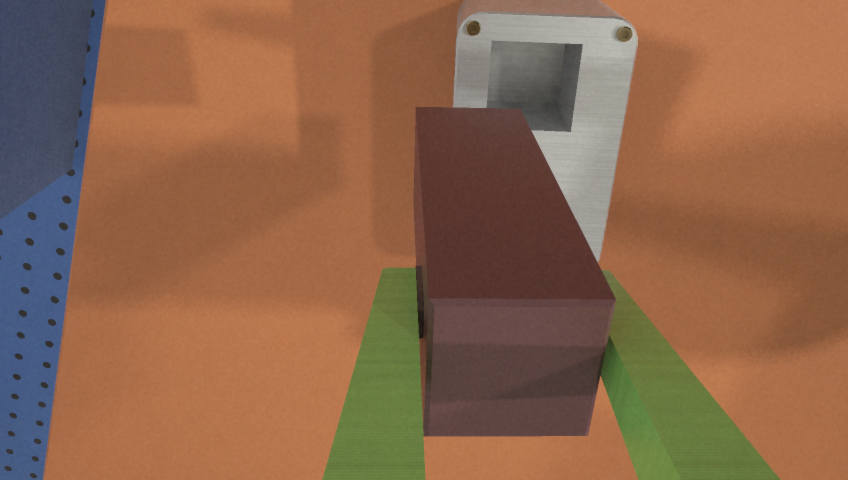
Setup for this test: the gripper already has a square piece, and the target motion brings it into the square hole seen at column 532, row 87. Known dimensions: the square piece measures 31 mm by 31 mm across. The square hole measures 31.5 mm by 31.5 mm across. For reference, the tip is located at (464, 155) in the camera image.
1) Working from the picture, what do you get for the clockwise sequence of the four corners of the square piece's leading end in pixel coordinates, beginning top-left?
(418, 108), (516, 110), (507, 198), (416, 197)

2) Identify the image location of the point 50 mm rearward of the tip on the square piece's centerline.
(482, 233)

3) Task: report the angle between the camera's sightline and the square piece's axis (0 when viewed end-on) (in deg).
23°

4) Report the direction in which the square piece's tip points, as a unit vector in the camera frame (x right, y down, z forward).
[-0.03, -0.49, 0.87]

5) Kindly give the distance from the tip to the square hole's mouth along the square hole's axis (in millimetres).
42.9 mm

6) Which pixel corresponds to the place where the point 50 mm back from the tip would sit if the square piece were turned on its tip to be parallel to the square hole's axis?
(466, 227)

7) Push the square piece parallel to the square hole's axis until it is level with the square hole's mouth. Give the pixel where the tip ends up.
(464, 114)

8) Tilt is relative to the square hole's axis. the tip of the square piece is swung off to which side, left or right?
left

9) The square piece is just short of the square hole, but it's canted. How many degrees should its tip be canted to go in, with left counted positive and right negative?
-4°

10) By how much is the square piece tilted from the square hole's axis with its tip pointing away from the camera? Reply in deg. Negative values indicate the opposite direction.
-3

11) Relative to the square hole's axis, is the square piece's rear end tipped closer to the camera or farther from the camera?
farther

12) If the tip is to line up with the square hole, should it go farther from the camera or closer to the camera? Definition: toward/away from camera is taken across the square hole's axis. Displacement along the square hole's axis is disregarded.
closer
